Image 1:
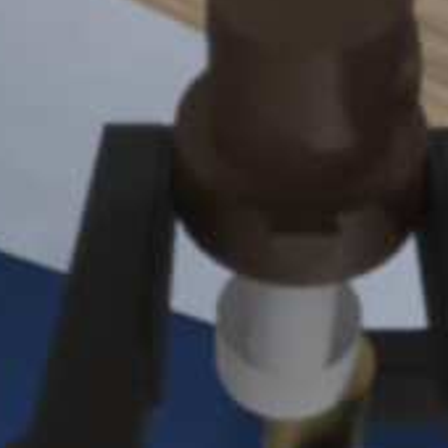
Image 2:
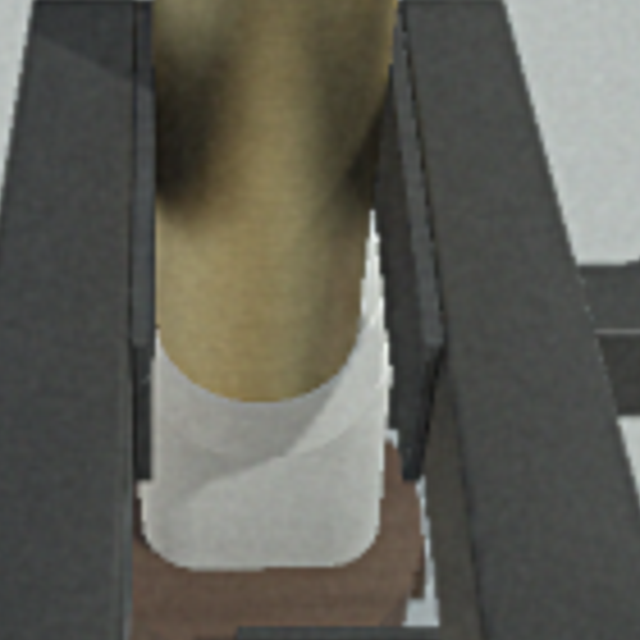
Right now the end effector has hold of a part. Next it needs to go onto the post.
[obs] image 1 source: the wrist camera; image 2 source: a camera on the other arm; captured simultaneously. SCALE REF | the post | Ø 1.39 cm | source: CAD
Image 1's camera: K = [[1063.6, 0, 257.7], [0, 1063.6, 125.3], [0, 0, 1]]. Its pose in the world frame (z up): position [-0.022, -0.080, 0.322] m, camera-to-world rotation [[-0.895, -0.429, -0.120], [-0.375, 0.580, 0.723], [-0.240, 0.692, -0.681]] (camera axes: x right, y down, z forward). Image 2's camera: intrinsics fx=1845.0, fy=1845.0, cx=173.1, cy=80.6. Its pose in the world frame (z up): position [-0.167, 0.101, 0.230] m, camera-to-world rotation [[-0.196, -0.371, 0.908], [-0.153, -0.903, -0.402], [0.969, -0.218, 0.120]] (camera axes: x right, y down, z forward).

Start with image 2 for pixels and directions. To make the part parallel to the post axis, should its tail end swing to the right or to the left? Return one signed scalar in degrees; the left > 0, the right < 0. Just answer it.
2
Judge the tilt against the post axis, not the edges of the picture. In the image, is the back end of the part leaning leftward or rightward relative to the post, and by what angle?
Rightward, 2°
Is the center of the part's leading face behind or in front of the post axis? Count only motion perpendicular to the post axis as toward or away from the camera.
behind
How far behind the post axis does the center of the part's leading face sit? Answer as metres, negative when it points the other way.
0.0046
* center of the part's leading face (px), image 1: x=286, y=358
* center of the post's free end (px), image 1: x=321, y=358
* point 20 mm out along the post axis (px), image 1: x=330, y=256
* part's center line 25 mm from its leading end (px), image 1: x=294, y=232
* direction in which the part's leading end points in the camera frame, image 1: [-0.02, 0.72, 0.69]
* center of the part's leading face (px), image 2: x=259, y=271
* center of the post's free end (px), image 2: x=257, y=318
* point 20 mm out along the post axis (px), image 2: x=248, y=479
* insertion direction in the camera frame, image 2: [0.00, -0.70, -0.71]
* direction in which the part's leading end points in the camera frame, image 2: [-0.04, -0.70, -0.71]
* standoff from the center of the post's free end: 0.0005 m
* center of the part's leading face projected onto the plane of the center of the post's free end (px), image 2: x=259, y=267
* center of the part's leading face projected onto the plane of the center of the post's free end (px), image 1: x=286, y=360
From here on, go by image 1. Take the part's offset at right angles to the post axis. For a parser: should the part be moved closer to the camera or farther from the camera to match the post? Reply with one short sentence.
It should be moved farther from the camera.
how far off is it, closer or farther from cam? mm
closer, 0.8 mm
